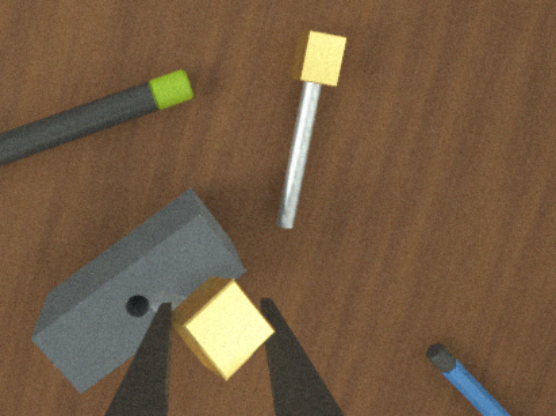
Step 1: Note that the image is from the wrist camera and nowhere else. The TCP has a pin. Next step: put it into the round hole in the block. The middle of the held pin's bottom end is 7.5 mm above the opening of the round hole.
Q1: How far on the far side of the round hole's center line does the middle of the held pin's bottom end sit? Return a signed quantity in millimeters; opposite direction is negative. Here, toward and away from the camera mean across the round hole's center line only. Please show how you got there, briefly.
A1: Tip at [161, 302], round hole at [137, 306]
Gap along the axis ≈ 7.5 mm
Pushed straight in, it lands at [160, 292]
Its miss has a component of 12.1 px nearer to the camera
Scale that way ≈ 2.69 px/mm
Offset = 12.1 / 2.69 = 4.5 mm
So: -4.5
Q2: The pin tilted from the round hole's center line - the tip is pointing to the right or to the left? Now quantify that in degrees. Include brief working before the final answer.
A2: Tip at [161, 302]
50 mm back along its center line: [197, 316]
If it were straight, that would be at [168, 388]
The difference has a component of 31.7 px to the right
At about 4.0 px/mm, that's 31.7 / 4.0 = 7.9 mm
Its tail end leans asin(7.9 / 50) = 9° that way, so its tip points to the left
So: Left, 9°
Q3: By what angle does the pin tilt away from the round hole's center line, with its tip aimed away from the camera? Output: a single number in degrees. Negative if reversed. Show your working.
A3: Tip at [161, 302]
50 mm back along its center line: [197, 316]
If it were straight, that would be at [168, 388]
The difference has a component of 62.1 px nearer to the camera
At about 3.67 px/mm, that's 62.1 / 3.67 = 16.9 mm
Its tail end leans asin(16.9 / 50) = 20° that way, so its tip points further from the camera
So: 20
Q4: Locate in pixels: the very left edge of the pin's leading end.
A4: [151, 302]
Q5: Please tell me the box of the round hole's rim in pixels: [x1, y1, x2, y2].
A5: [126, 295, 149, 317]
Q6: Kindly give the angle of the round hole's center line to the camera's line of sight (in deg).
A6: 25°
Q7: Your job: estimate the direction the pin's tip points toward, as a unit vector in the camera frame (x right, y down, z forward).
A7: [-0.27, 0.17, 0.95]
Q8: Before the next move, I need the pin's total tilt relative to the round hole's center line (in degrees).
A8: 22°
